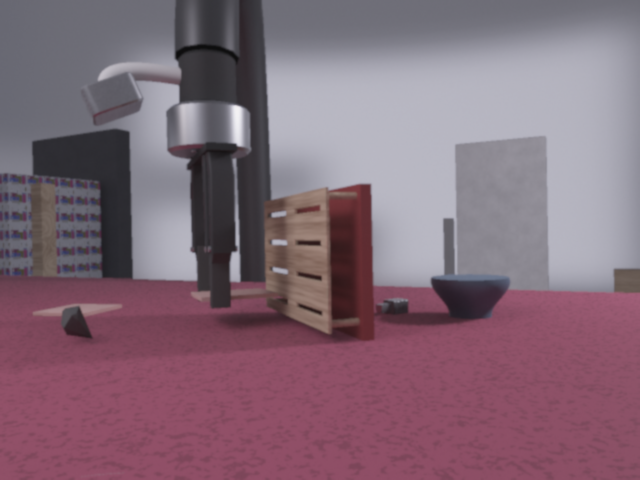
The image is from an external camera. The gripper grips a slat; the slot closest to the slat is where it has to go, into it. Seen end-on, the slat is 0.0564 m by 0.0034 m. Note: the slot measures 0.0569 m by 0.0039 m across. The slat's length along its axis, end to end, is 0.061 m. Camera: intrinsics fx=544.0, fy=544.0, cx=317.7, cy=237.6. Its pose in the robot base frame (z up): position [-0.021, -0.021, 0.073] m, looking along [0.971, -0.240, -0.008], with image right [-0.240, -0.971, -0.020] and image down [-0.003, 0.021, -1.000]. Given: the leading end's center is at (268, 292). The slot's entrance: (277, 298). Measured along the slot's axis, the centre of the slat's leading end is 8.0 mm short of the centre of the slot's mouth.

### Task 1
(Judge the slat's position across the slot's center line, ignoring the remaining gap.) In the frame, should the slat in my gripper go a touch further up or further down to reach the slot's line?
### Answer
down

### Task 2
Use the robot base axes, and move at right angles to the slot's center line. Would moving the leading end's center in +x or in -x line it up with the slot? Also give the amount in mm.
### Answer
Unclear from this view: probably between 4 mm -x and 8 mm +x. I'd look again from closer, or from another side.

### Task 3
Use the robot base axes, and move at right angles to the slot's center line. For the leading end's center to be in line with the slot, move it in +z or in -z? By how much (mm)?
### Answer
-z, 6 mm

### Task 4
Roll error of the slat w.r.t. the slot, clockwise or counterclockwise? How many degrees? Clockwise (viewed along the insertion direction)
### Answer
Counterclockwise, 1.3°

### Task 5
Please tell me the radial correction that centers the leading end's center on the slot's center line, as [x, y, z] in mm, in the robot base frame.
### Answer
[0.3, 0.0, -5.7]

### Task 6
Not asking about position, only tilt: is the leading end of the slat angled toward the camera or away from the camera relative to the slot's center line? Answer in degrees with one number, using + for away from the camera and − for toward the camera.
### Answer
0.0

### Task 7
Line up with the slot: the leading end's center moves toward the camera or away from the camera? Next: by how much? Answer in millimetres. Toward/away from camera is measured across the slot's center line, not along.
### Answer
Hard to tell from this view: probably between 3 mm toward and 10 mm away. I'd look again from closer, or from another side.

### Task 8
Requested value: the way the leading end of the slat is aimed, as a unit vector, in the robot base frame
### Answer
[0.12, -0.99, 0.00]

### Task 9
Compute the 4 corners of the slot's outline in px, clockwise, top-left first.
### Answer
(268, 293), (287, 299), (287, 304), (268, 297)

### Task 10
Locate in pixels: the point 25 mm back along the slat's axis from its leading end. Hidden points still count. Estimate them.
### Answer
(239, 294)

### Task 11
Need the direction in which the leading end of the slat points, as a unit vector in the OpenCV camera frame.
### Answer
[0.93, -0.02, 0.36]

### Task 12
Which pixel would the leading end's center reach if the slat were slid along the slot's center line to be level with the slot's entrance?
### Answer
(277, 291)

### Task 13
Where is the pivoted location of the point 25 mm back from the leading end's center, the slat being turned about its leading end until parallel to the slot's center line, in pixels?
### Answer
(239, 294)

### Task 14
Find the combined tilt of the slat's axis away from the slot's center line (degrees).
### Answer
0.0°
